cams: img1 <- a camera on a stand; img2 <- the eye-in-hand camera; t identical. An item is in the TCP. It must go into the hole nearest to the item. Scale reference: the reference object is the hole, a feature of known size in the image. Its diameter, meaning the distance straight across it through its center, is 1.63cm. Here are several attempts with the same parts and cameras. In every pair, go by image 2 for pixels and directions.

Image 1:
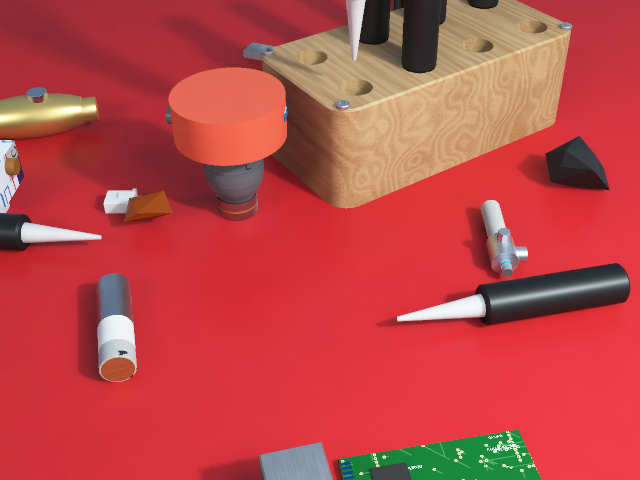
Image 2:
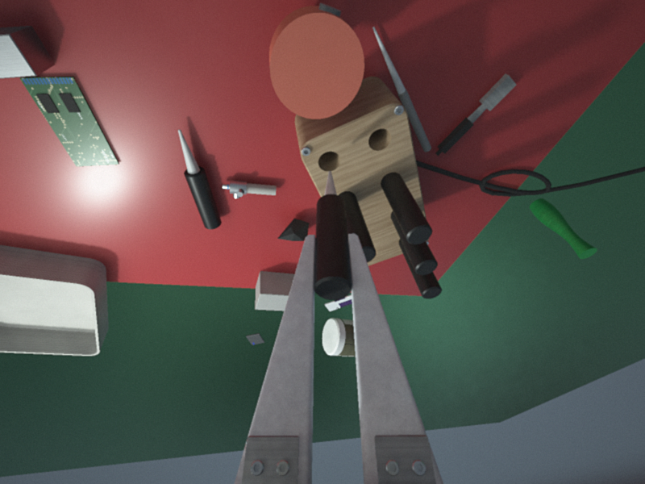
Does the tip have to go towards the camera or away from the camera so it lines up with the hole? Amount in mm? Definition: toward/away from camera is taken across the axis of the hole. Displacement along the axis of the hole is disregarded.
away, 1.8 mm
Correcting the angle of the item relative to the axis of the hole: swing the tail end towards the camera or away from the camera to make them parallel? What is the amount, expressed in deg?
away, 3 degrees

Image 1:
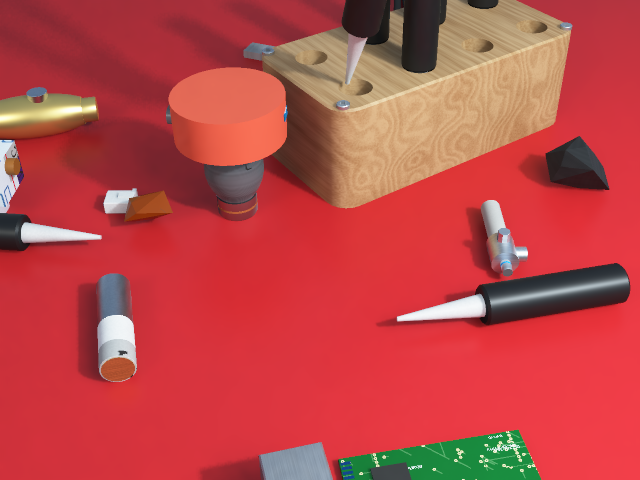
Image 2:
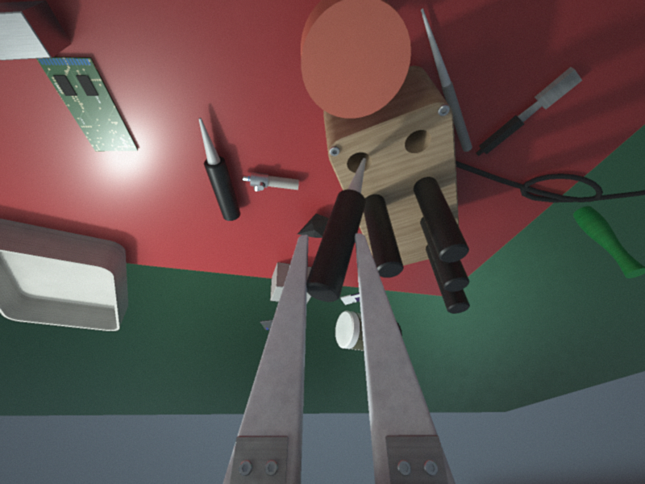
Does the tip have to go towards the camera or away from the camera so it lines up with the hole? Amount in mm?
away, 2.4 mm

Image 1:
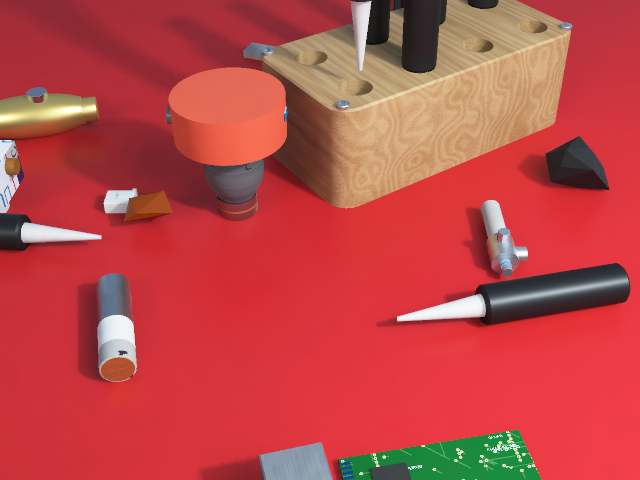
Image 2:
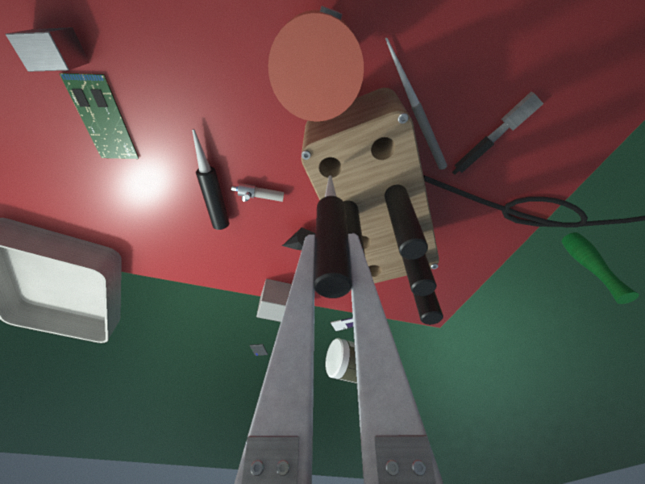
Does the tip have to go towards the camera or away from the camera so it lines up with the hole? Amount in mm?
towards, 2.1 mm
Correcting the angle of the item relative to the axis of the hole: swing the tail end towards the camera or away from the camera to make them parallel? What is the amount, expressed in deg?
0 degrees

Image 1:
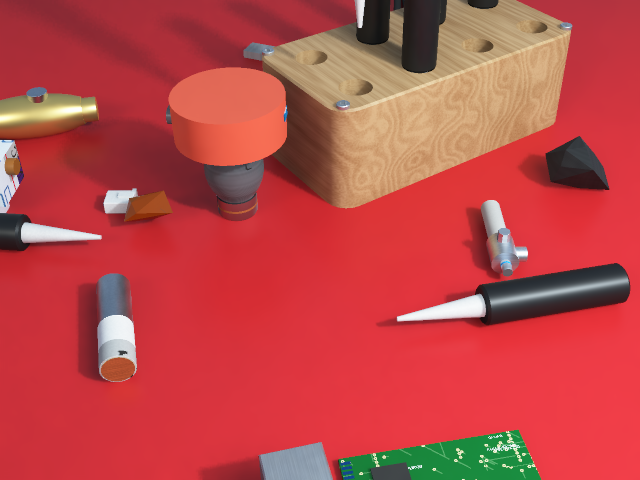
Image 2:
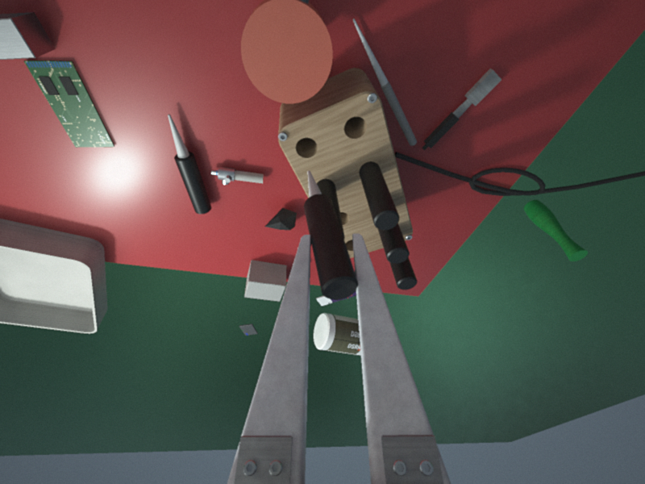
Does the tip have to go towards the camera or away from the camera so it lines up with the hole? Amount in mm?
towards, 1.9 mm
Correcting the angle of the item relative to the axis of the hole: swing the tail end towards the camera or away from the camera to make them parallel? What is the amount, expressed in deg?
towards, 1 degree
